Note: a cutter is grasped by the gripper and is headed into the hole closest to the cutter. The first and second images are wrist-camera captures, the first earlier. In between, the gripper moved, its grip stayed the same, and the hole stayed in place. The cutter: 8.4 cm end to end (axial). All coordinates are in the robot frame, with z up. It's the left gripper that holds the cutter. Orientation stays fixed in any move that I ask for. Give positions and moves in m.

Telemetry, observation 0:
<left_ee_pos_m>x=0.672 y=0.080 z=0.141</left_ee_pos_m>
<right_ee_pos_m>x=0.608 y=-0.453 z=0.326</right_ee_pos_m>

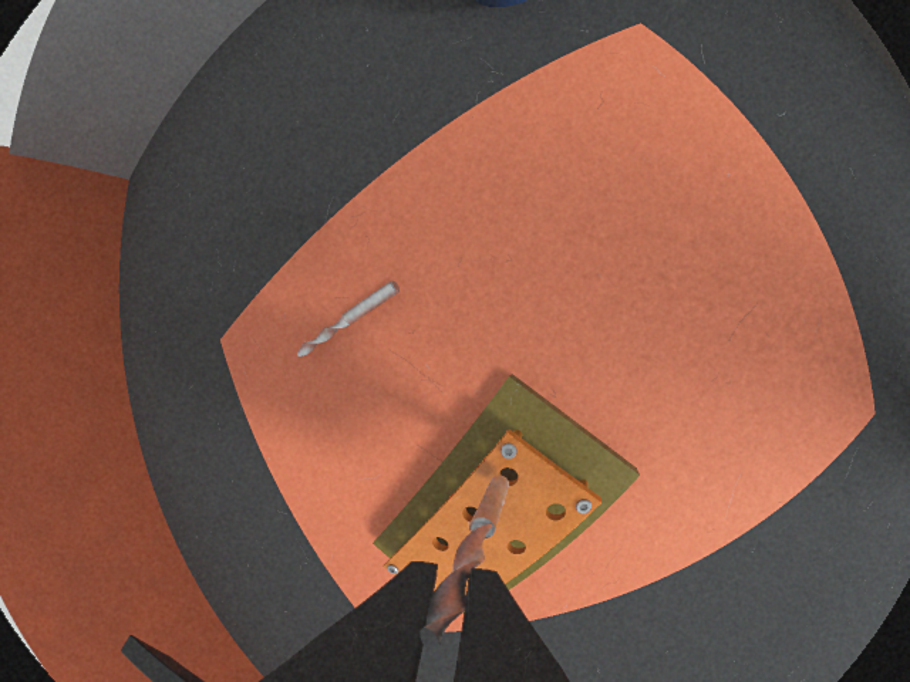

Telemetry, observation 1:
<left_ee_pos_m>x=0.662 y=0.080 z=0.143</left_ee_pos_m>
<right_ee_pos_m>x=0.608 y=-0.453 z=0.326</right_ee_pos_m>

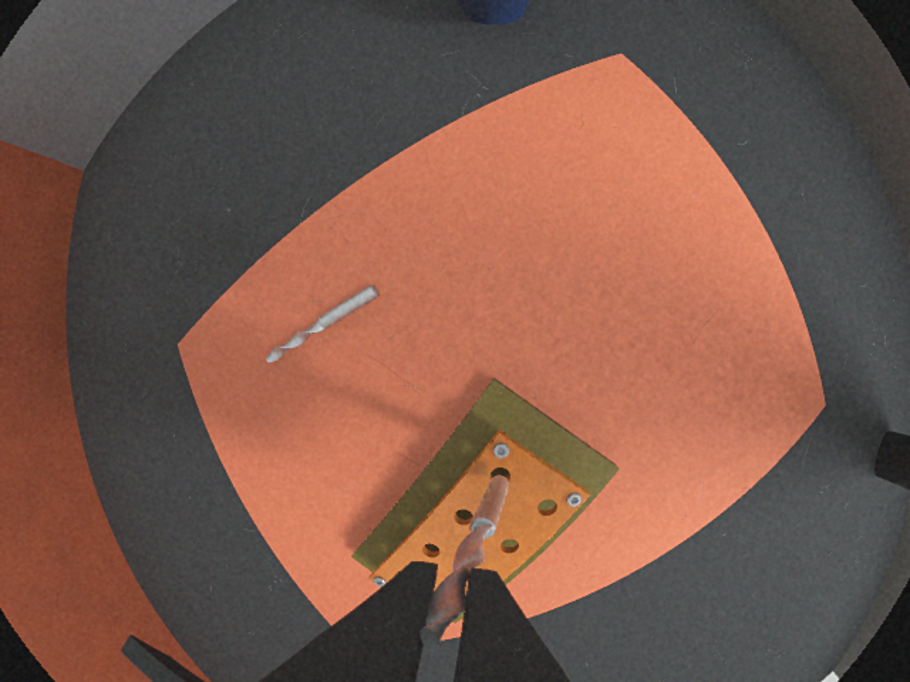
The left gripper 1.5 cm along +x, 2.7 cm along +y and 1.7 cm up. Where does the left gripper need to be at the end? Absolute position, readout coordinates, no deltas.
x=0.677 y=0.107 z=0.160
